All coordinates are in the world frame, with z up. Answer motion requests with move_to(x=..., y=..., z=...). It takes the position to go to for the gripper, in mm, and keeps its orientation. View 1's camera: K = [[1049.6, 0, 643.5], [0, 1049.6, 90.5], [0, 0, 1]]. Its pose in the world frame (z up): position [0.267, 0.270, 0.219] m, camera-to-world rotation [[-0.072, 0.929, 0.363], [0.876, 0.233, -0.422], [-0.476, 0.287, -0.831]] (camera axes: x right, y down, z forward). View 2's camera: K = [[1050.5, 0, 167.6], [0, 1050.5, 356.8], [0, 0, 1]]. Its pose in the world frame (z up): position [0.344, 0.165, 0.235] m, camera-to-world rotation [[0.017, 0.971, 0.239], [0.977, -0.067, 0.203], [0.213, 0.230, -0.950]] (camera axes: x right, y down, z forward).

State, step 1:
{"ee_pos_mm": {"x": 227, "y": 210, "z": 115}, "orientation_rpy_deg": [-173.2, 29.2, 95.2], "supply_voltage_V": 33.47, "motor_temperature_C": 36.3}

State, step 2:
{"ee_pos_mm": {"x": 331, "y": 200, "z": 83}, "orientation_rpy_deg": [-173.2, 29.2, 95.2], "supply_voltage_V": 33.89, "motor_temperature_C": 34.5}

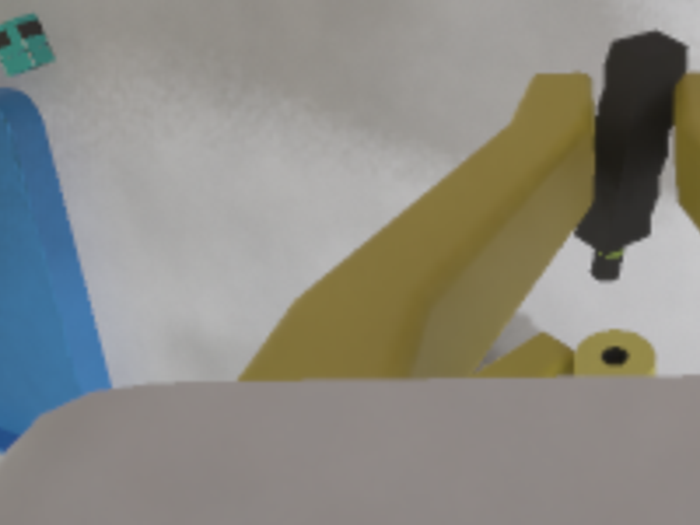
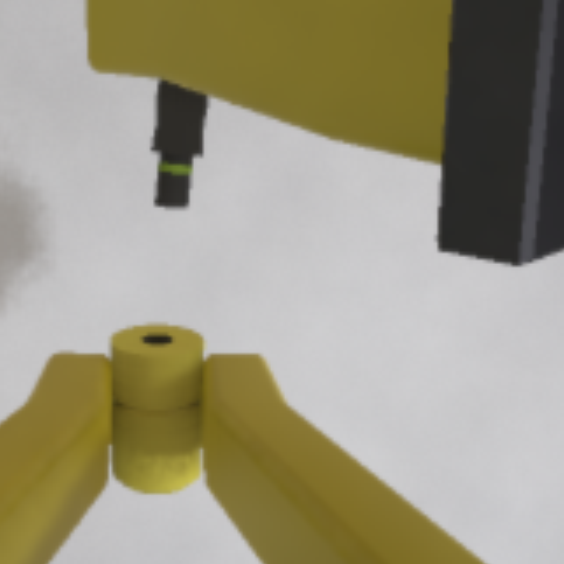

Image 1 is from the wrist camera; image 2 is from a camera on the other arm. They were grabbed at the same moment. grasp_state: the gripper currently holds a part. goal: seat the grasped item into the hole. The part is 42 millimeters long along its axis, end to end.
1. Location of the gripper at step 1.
{"x": 227, "y": 210, "z": 115}
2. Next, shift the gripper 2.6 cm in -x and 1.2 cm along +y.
move_to(x=305, y=212, z=83)
